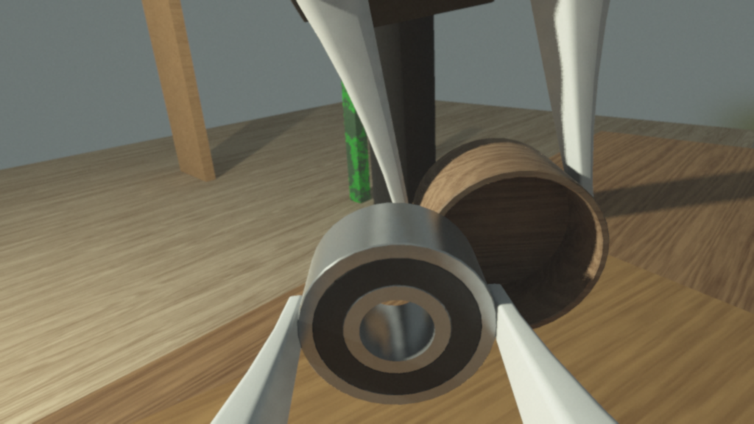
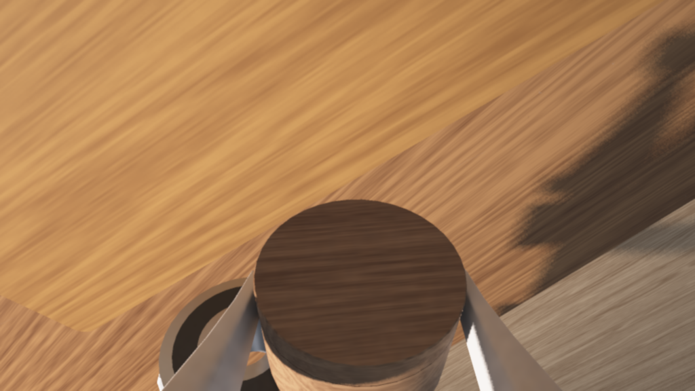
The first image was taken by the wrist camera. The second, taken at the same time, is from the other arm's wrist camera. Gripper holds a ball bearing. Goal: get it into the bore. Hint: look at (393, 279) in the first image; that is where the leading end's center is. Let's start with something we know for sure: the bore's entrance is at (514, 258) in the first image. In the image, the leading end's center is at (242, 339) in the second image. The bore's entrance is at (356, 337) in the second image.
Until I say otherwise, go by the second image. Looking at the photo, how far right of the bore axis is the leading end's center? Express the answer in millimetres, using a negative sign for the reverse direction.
-32.9
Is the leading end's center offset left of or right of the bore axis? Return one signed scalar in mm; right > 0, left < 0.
-32.9
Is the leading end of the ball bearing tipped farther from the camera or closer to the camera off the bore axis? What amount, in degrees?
0°
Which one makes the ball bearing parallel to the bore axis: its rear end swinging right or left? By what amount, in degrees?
0°
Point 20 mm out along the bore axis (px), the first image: (538, 301)
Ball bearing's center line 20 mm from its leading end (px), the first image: (396, 325)
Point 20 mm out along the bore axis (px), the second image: (354, 371)
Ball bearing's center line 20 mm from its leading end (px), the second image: (251, 372)
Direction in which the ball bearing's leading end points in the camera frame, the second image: [0.01, -0.77, -0.64]
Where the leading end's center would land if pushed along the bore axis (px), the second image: (241, 337)
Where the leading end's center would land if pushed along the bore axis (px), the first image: (393, 277)
